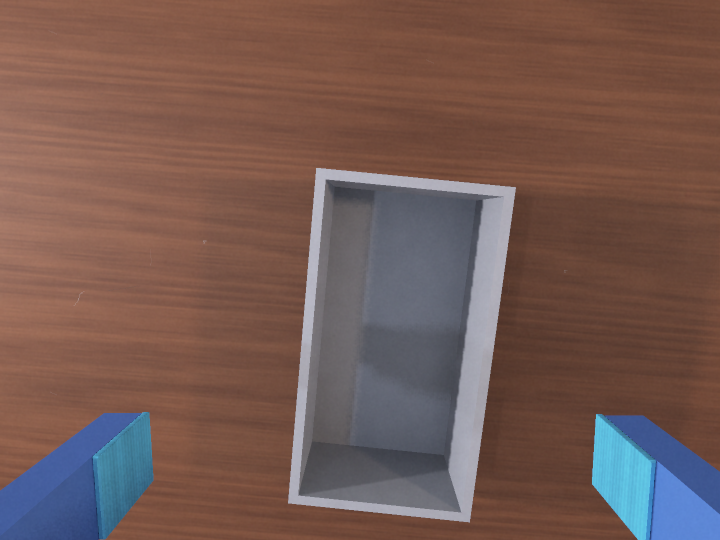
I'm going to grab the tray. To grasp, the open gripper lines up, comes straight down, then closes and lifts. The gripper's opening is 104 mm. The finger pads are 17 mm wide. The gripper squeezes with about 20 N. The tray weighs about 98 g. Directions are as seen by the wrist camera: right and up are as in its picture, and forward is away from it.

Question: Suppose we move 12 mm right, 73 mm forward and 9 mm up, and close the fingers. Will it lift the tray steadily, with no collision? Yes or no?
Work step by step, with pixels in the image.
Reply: Open fingertips: (266, 351) and (529, 352)
Their height above the table: 52 mm
Way in: clear.
Between the pads: nothing. They close 3 mm short of it.
Answer: No

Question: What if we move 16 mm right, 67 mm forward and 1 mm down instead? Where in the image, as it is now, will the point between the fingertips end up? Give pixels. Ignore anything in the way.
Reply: (407, 382)

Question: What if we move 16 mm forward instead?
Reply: (369, 423)
